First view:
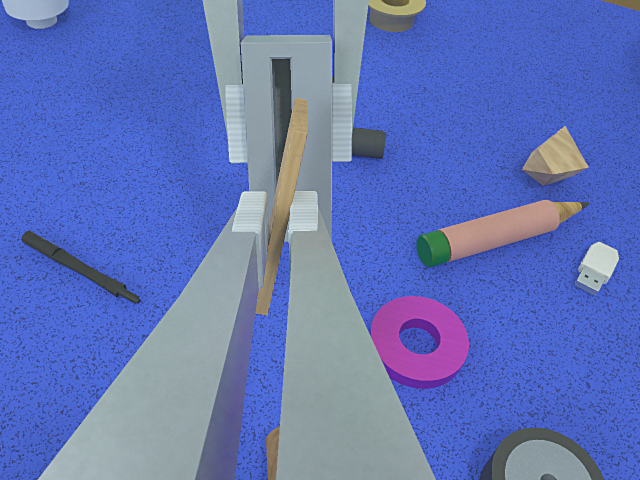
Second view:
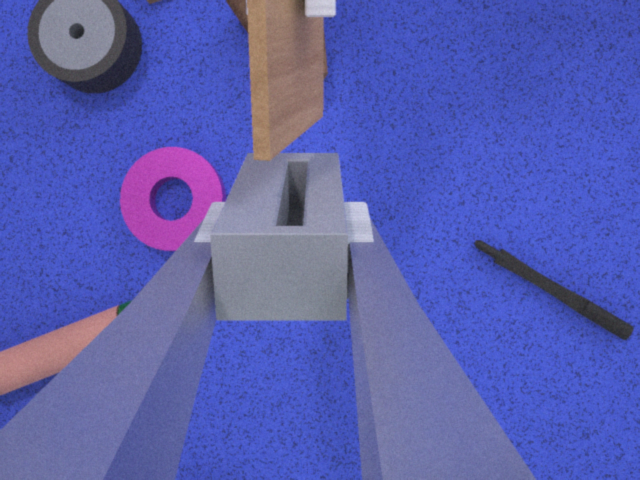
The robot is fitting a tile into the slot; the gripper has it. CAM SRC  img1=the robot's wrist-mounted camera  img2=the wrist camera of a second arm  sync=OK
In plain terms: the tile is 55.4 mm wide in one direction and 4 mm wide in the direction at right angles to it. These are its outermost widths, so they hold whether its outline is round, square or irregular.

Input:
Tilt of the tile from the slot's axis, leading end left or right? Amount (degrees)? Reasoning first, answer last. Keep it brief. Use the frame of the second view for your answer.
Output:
Leading end at x=293, y=135
30 mm back along its center line: x=291, y=17
If it were straight, that would be at x=291, y=17
The difference has a component of 0.0 px left
At about 3.96 px/mm, that's 0.0 / 3.96 = 0.0 mm
Its back end leans asin(0.0 / 30) = 0° that way
So: 0°
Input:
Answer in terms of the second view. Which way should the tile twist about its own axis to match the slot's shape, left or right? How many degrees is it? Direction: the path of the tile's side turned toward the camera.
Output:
right, 13°
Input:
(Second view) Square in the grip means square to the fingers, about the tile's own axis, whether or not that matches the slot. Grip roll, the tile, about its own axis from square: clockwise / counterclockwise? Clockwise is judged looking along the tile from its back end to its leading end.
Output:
clockwise
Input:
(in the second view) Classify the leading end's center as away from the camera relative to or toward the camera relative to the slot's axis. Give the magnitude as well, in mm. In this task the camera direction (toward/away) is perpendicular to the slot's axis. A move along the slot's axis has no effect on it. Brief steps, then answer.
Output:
The second view: leading end at x=293, y=135, slot at x=294, y=186
The first view: leading end at x=284, y=180, slot at x=283, y=145
Let g be the gap along the axis, d the offset away from the second view's camera, and s the offset to the right in the second view
s ≈ 0.1 mm
In the second view it looks 13.9 mm out along the axis: 0.96 g + 0.29 d = 13.9
In the first view it looks 11.5 mm out along the axis: 0.28 g + 0.94 d + 0.19 s = 11.5
Solving: g = 11.9 mm, d = 8.7 mm
So: away, 8.7 mm
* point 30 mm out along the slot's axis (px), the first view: x=280, y=172
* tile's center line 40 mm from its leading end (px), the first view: x=279, y=228
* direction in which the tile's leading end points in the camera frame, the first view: [-0.02, -0.42, 0.91]
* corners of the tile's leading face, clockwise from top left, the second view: x=253, y=160, x=310, y=116, x=323, y=117, x=270, y=161
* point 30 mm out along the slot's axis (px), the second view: x=292, y=70
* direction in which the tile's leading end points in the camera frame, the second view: [0.00, 0.93, 0.38]
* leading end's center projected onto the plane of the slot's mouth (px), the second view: x=294, y=177
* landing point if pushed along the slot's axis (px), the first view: x=285, y=169
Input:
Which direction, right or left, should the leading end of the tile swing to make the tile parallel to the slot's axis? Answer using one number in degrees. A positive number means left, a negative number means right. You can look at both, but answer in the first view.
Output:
0
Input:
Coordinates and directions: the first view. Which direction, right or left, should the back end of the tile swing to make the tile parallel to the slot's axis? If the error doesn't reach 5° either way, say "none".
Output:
none
